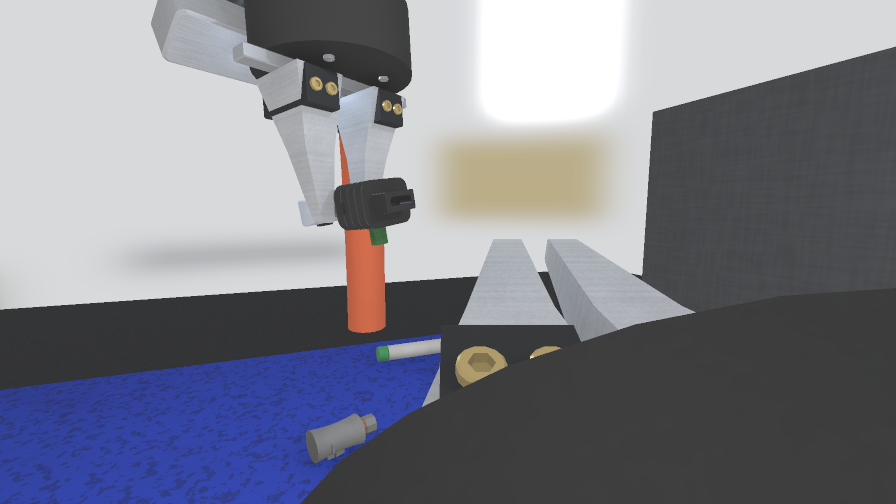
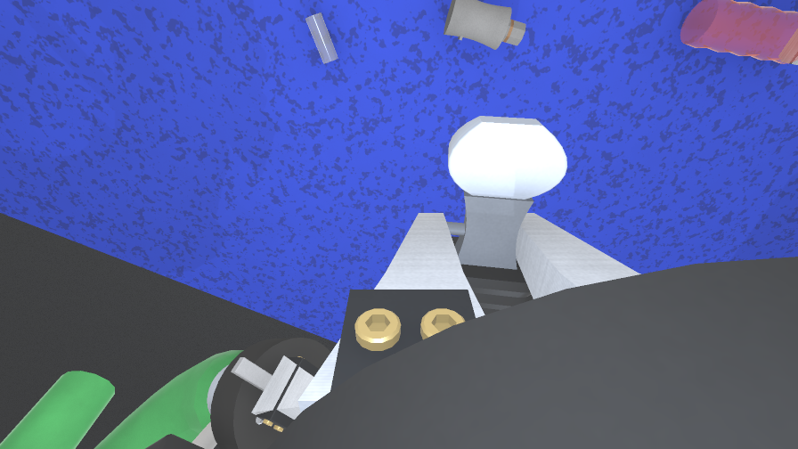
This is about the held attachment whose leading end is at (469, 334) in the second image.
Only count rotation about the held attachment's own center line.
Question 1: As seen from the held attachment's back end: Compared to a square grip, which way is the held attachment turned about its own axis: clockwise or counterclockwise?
Clockwise
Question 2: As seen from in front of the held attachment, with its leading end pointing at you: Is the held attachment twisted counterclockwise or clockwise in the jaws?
Counterclockwise
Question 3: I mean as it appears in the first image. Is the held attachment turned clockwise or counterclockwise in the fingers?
Counterclockwise
